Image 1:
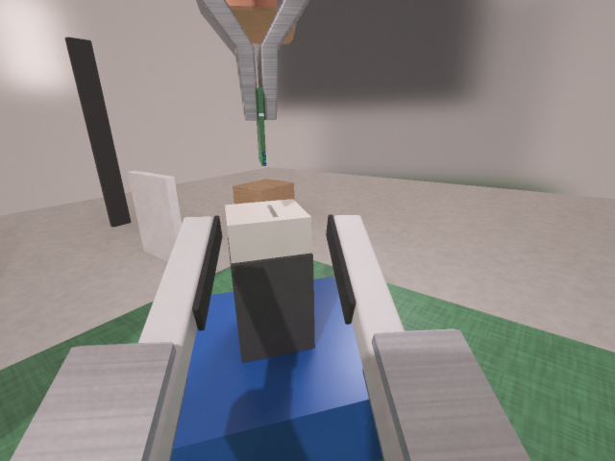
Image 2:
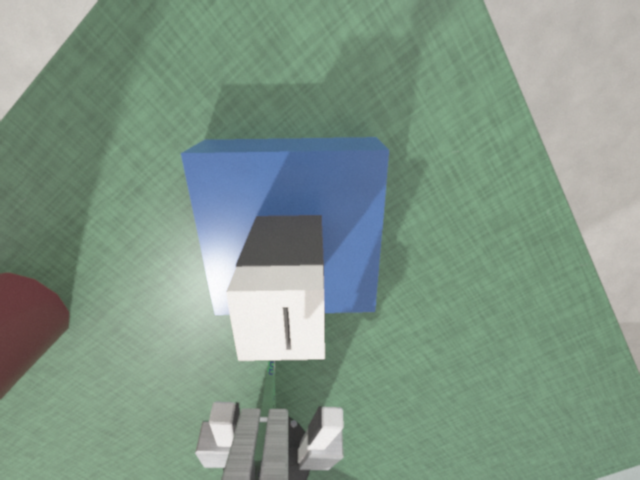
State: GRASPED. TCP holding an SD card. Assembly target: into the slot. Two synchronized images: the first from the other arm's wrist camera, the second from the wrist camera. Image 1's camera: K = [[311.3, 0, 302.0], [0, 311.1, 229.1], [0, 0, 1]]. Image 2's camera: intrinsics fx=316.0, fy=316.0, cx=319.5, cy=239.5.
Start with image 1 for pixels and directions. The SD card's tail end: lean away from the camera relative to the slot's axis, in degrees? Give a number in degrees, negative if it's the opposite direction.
0

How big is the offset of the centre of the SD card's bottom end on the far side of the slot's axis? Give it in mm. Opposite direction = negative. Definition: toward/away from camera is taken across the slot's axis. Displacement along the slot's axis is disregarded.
-2.6

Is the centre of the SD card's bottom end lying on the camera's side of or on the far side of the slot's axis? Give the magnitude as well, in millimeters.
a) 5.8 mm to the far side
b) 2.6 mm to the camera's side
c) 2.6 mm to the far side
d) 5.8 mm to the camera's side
b

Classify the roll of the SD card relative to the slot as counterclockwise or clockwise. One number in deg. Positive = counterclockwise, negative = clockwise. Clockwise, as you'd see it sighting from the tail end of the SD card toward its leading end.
-4

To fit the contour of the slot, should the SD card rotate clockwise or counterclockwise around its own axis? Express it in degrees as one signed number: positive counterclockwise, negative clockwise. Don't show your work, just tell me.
4
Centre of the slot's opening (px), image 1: [272, 210]
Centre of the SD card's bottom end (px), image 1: [262, 162]
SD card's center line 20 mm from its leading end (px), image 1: [260, 118]
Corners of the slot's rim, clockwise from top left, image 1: [266, 205], [270, 204], [278, 216], [273, 217]
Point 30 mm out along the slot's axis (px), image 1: [268, 150]
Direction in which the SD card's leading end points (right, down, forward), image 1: [0.01, 0.94, 0.33]
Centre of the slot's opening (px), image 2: [287, 329]
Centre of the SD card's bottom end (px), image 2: [272, 382]
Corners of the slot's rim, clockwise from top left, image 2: [282, 307], [288, 307], [291, 350], [286, 350]
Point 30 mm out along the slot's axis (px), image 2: [280, 391]
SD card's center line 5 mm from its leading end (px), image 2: [270, 395]
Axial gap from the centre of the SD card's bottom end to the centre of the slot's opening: 24.6 mm
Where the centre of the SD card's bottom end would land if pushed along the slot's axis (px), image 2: [279, 333]
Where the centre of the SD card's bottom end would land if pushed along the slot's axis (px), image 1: [265, 212]
